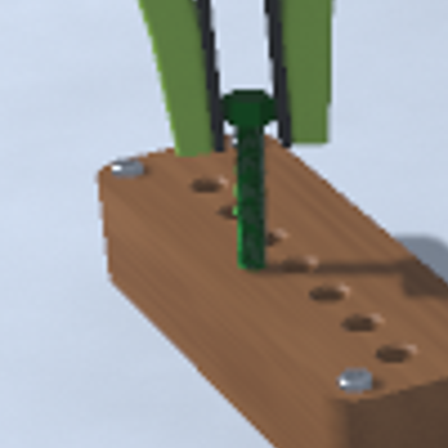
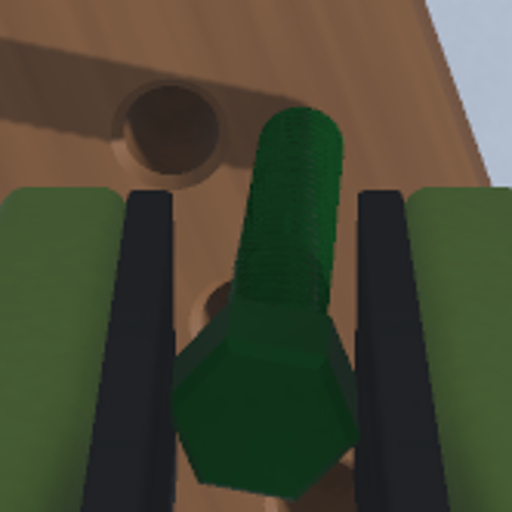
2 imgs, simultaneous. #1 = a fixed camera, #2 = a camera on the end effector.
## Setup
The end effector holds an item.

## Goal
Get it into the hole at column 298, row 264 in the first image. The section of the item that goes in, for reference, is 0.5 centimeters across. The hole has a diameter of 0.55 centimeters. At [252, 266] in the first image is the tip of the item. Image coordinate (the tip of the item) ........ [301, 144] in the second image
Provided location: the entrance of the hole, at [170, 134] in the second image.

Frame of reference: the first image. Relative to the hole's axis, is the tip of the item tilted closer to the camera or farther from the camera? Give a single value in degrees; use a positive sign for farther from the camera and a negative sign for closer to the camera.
-4
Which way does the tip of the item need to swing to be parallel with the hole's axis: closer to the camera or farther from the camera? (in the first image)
Farther
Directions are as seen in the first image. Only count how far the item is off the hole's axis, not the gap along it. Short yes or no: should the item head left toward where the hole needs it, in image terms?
No
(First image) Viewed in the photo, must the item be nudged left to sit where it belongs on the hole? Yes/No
No
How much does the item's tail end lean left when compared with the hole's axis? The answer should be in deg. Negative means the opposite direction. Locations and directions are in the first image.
-4
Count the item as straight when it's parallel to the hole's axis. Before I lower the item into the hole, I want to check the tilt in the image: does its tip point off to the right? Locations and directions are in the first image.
No
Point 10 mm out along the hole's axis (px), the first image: [293, 209]
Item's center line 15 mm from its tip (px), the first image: [250, 179]
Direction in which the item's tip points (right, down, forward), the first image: [-0.06, 0.91, 0.41]
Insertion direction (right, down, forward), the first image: [0.00, 0.87, 0.49]
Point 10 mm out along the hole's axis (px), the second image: [162, 203]
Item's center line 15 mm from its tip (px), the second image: [283, 272]
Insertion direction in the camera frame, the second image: [0.00, -0.30, 0.95]
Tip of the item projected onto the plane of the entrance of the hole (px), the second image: [301, 141]
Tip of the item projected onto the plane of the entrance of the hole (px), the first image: [252, 268]
